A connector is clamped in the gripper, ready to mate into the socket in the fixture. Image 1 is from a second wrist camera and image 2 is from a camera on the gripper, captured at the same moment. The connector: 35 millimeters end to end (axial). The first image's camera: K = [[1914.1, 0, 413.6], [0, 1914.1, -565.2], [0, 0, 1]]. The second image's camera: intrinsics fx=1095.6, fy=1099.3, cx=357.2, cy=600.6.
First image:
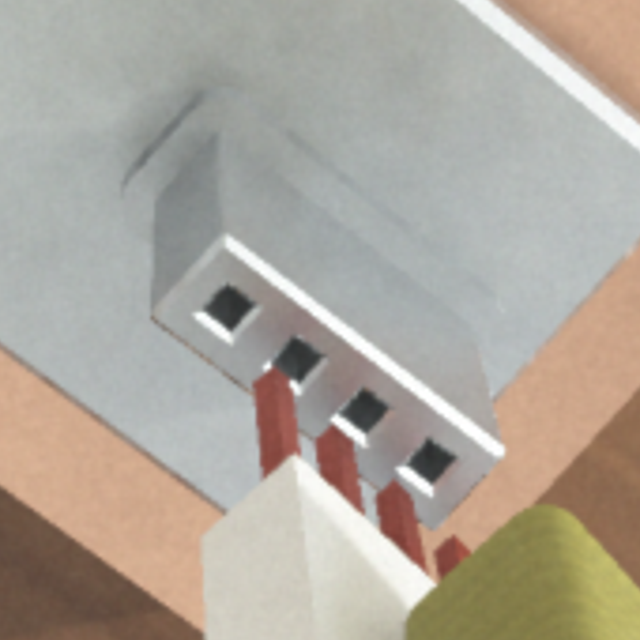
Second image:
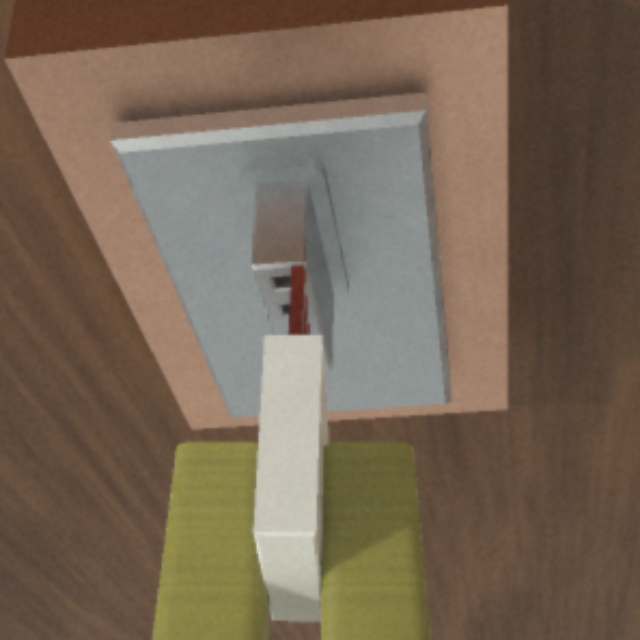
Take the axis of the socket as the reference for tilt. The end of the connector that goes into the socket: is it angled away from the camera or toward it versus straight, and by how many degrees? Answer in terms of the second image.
Away from the camera, 2°
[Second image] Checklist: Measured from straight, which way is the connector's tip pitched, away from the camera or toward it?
The tip is pitched 2° away from the camera.
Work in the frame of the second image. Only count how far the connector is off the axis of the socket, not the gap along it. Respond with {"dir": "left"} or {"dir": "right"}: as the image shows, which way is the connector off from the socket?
{"dir": "right"}
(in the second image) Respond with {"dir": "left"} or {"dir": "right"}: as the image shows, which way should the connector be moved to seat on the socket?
{"dir": "left"}
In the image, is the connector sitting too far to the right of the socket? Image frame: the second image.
Yes
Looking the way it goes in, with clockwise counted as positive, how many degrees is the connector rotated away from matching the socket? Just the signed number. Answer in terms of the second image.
+7
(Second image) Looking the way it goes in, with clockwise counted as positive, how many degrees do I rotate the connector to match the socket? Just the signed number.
-7
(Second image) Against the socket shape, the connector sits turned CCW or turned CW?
CW
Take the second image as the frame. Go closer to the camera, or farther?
Farther.
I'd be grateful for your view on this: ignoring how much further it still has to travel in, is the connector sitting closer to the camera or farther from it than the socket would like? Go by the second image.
closer
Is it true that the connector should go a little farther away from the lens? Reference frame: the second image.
Yes
